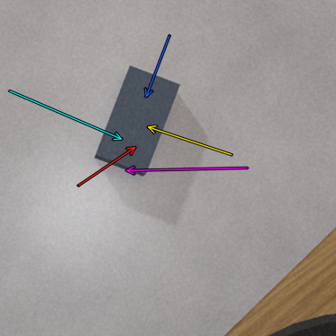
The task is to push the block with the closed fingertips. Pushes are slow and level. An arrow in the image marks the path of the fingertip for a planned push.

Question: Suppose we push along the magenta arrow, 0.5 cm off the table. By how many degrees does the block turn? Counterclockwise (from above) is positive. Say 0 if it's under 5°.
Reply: -34
